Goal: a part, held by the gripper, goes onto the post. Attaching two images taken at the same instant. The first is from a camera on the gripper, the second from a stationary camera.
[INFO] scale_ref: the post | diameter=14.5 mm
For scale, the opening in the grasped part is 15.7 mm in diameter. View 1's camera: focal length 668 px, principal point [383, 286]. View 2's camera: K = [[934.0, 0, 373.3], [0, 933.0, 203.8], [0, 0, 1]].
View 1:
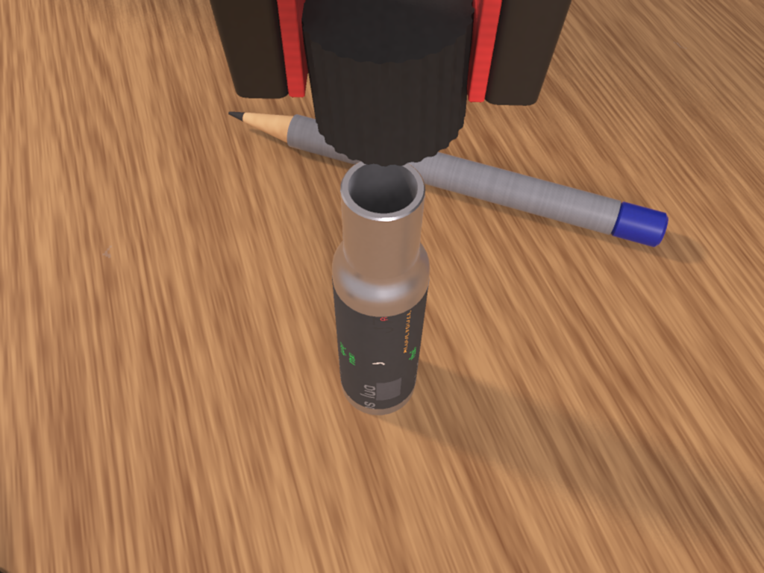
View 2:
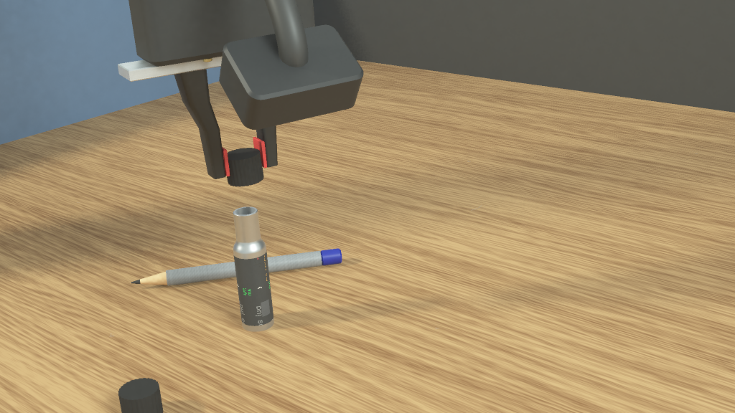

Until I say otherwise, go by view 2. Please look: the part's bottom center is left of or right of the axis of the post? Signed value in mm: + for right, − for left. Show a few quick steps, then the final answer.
Bottom at [246, 179], post at [245, 211]
Gap along the axis ≈ 20.8 mm
Pushed straight on, it lands at [249, 213]
Its miss has a component of 4.1 px right
Scale that way ≈ 1.72 px/mm
Offset = 4.1 / 1.72 = 2.4 mm
Answer: 2.4

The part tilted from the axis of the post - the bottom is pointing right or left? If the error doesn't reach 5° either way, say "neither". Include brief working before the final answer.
Bottom at [246, 179]
10 mm back along its center line: [243, 163]
If it were straight, that would be at [244, 163]
The difference has a component of 0.9 px left
At about 1.76 px/mm, that's 0.9 / 1.76 = 0.5 mm
Its rear end leans asin(0.5 / 10) = 3° that way, so its bottom points right
Answer: neither

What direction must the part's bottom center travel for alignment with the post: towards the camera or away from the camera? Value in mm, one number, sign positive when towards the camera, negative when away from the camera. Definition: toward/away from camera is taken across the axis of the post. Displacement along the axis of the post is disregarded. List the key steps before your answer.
View 2: bottom at [246, 179], post at [245, 211]
View 1: bottom at [390, 112], post at [382, 186]
Let g be the gap along the axis, d the offset away from view 2's camera, and s the offset to the right in view 2
s ≈ 2.4 mm
In view 2 it looks 17.8 mm out along the axis: 0.93 g + 0.36 d = 17.8
In view 1 it looks 10.3 mm out along the axis: 0.67 g + 0.7 d - 0.25 s = 10.3
Solving: g = 20.8 mm, d = -4.4 mm
Answer: -4.4
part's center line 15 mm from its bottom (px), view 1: [387, 15]
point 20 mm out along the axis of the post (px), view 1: [385, 92]
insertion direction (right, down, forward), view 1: [-0.02, 0.55, 0.83]
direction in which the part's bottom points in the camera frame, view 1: [0.03, 0.56, 0.83]
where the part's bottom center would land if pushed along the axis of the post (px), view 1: [387, 209]

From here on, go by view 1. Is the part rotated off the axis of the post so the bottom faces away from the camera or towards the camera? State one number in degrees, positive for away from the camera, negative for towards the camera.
-1
